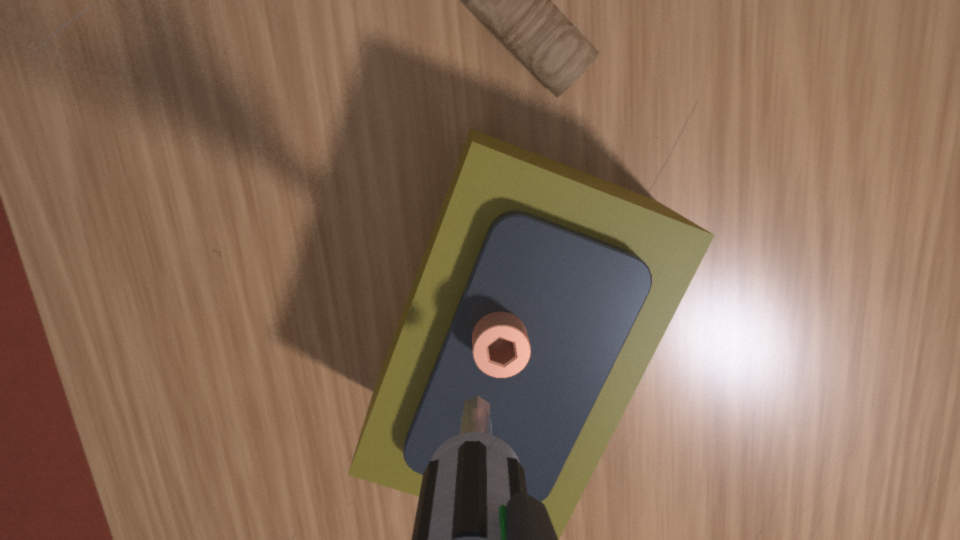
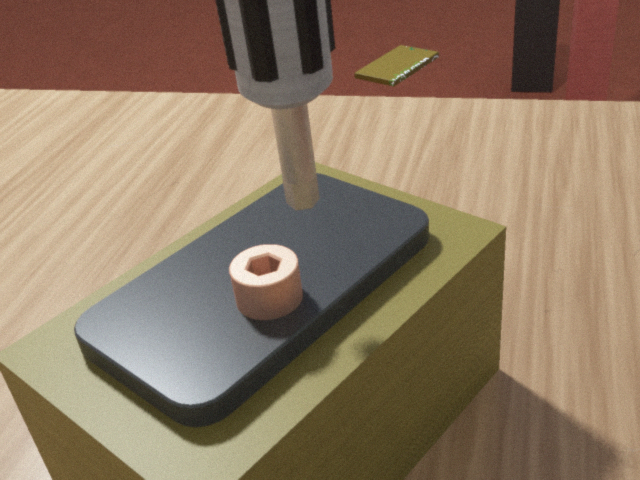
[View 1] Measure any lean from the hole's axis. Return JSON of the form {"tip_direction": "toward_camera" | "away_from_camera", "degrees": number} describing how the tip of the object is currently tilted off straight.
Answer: {"tip_direction": "away_from_camera", "degrees": 5}

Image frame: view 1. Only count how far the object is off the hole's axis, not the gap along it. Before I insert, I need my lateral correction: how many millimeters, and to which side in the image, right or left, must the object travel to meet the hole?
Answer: 10 mm, right

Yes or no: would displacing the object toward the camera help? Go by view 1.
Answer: Yes

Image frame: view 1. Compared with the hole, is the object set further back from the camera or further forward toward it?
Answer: Further back

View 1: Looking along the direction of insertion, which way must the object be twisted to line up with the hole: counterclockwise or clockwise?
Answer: counterclockwise

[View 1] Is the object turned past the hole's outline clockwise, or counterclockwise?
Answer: clockwise
